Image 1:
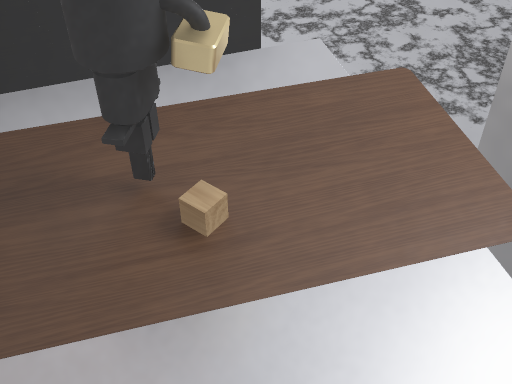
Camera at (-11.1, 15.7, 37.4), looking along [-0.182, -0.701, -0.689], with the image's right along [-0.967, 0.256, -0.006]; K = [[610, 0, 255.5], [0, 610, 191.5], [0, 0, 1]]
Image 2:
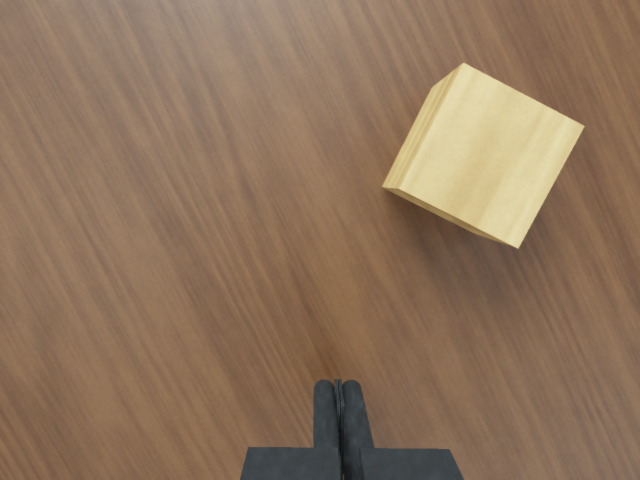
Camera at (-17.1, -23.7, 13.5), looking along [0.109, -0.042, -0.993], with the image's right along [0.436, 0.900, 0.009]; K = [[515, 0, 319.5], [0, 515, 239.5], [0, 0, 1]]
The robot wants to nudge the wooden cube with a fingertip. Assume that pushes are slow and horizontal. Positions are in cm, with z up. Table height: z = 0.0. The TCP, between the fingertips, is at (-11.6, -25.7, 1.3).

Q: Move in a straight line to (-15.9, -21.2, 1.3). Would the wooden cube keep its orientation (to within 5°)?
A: No.

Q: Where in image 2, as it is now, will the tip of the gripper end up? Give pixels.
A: (429, 178)

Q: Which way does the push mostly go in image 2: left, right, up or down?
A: up

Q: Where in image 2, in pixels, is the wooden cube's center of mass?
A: (470, 160)
